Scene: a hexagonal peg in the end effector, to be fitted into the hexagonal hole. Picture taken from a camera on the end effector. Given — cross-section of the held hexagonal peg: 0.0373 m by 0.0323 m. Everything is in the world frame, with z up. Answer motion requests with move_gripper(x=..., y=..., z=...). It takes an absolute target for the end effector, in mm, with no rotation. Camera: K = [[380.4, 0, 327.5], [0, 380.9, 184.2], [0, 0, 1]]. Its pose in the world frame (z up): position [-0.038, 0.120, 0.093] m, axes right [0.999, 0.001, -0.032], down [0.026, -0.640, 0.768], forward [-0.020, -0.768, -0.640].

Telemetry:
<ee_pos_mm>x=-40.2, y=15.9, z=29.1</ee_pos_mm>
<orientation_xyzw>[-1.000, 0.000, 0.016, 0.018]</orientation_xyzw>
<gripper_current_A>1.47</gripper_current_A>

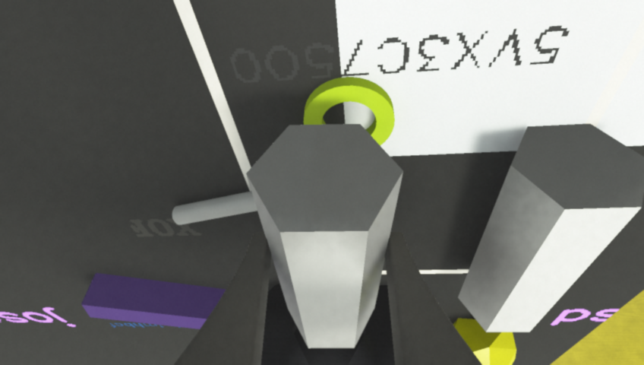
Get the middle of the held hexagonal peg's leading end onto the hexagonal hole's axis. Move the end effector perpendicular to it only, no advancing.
move_gripper(x=-41.1, y=15.9, z=26.5)
